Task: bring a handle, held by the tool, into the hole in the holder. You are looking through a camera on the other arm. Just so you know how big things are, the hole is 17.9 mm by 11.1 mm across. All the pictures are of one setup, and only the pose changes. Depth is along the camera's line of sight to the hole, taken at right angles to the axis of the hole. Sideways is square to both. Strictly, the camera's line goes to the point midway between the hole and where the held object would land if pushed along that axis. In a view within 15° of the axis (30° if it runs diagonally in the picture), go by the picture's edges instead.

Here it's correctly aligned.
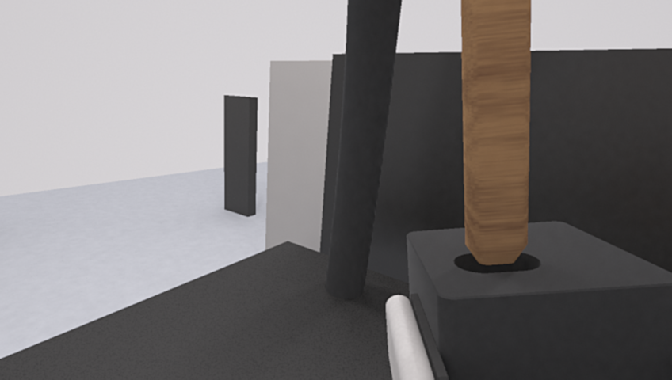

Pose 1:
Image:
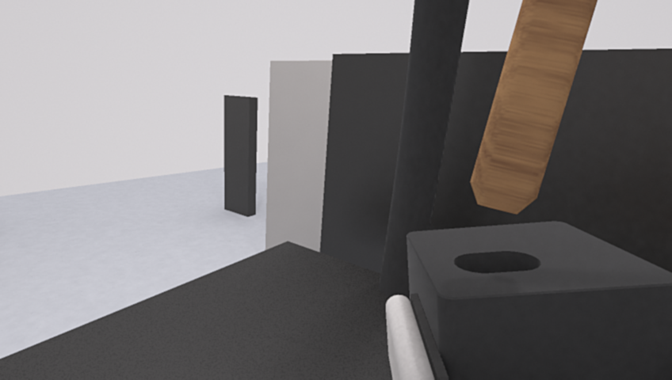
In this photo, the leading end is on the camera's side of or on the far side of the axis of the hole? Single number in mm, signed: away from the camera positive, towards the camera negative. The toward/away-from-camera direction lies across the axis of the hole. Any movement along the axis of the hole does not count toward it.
-3.9
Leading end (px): [497, 208]
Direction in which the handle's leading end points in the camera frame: [-0.24, 0.97, 0.10]

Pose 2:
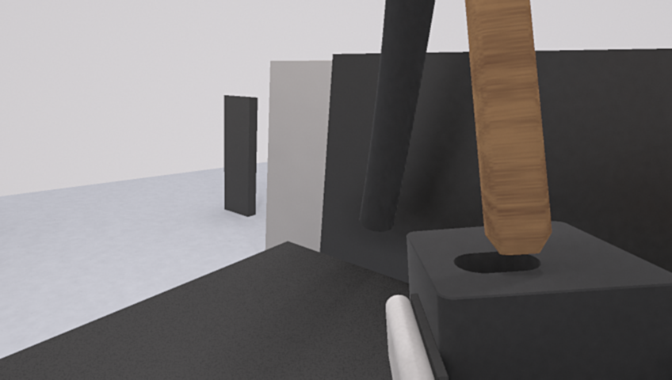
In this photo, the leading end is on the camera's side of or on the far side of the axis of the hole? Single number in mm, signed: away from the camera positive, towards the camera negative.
-2.2
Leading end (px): [519, 252]
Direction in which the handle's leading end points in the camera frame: [0.07, 1.00, -0.04]

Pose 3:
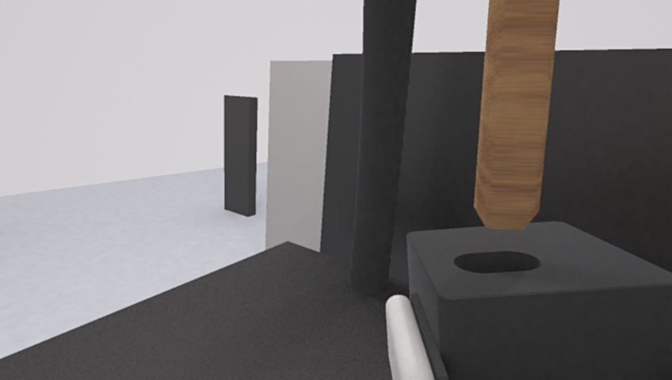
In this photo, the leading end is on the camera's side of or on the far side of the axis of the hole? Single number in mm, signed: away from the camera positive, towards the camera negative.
-0.9
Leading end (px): [504, 227]
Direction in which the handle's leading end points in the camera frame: [-0.02, 0.99, 0.14]

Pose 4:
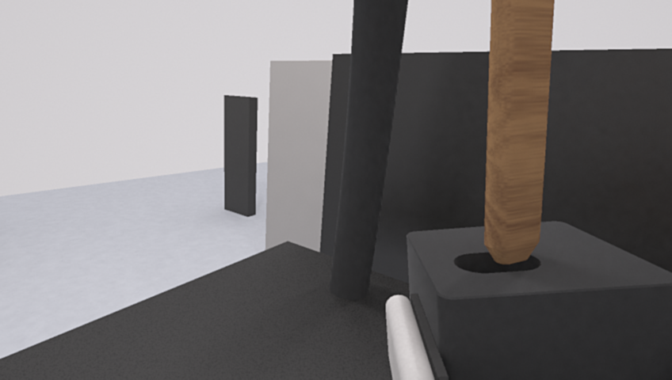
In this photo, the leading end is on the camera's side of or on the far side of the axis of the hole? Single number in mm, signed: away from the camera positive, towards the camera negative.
1.4
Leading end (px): [510, 259]
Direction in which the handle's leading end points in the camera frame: [0.06, 0.98, 0.20]

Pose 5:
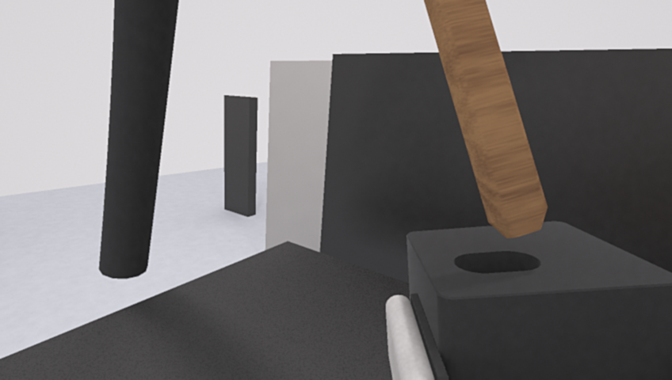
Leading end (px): [523, 233]
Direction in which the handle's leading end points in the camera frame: [0.27, 0.96, -0.03]

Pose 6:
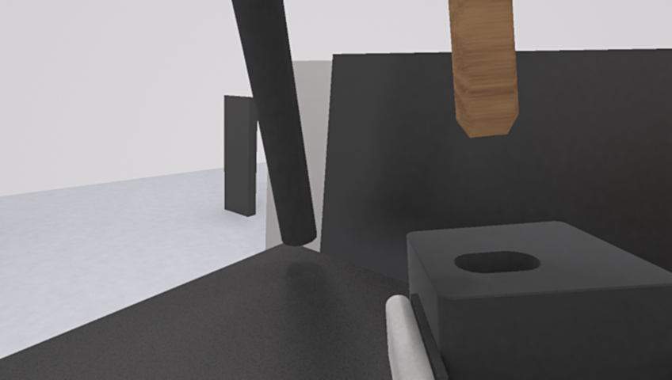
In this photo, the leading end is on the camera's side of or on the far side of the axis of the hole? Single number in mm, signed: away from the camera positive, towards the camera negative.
2.9
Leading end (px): [488, 135]
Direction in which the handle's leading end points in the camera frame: [0.10, 0.99, 0.08]

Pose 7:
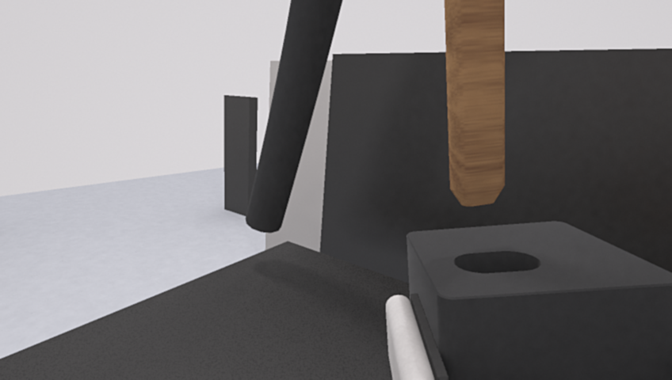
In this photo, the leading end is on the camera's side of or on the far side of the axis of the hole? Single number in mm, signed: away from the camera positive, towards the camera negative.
6.8
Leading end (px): [477, 203]
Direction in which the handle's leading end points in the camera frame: [0.09, 0.98, 0.19]
